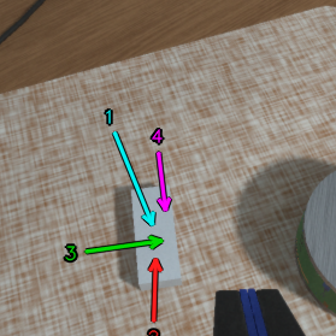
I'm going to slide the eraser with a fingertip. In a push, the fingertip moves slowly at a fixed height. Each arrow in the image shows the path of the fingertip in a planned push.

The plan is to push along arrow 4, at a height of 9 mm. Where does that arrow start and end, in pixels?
From (158, 153) to (165, 209)

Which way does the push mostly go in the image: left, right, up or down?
down

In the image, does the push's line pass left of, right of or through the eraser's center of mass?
Right of it

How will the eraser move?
It slides, and turns clockwise by about 10° (seen from above).
